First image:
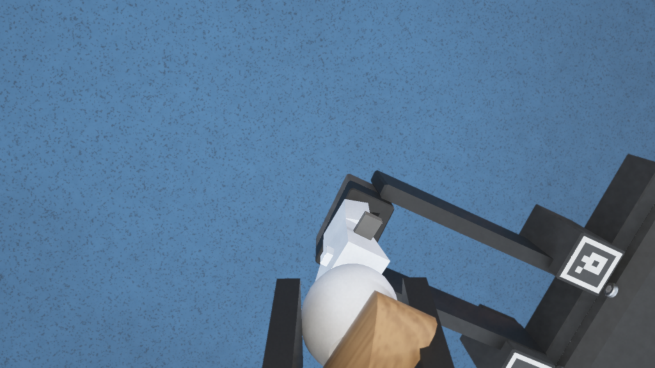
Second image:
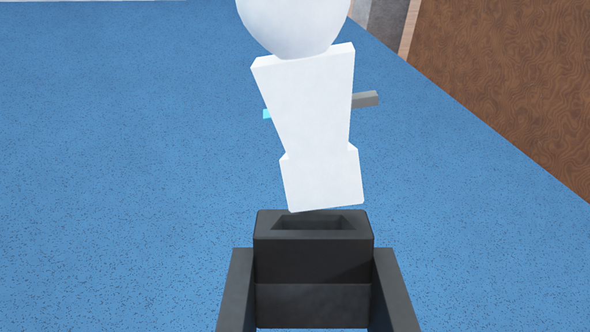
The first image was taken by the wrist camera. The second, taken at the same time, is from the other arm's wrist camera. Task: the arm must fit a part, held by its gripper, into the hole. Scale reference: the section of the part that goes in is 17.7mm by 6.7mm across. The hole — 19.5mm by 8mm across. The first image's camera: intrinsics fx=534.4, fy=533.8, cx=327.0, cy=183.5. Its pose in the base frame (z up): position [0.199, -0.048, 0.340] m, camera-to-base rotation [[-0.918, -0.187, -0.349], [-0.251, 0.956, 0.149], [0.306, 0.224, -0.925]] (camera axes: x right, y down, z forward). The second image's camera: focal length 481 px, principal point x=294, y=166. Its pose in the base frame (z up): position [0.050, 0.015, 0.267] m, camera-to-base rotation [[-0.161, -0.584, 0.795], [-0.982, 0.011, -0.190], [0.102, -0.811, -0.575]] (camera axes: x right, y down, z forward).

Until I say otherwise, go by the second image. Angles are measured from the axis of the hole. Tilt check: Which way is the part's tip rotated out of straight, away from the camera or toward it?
The tip is rotated 4.3° away from the camera.
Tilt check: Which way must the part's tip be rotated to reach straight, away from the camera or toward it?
The tip must be rotated 4.3° toward the camera.
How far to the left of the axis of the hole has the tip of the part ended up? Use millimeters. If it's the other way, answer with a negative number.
-3
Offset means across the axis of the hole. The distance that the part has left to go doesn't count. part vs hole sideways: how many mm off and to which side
3 mm, right
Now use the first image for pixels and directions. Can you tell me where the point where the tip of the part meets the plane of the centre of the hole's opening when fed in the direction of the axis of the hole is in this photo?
x=343, y=218
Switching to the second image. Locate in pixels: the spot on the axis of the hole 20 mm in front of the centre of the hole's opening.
x=313, y=138
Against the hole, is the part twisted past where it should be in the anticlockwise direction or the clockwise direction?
clockwise
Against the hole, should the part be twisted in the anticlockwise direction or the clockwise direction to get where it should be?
anticlockwise
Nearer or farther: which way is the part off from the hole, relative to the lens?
Farther
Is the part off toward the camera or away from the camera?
away from the camera
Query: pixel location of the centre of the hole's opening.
x=312, y=222
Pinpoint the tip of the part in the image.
x=326, y=201
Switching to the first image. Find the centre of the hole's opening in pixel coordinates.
x=354, y=235
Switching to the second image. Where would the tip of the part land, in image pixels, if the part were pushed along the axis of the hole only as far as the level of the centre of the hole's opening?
x=326, y=212
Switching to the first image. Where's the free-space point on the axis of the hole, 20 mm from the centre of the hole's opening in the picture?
x=358, y=257
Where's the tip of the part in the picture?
x=343, y=220
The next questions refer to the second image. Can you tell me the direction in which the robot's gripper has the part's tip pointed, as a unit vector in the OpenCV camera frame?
[0.17, 0.91, 0.38]
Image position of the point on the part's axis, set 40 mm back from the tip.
x=299, y=33
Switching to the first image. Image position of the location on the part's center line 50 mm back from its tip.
x=349, y=322
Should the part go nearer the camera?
No
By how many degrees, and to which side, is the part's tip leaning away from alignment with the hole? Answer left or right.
2.4 degrees, right
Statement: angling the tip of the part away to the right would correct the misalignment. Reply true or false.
false
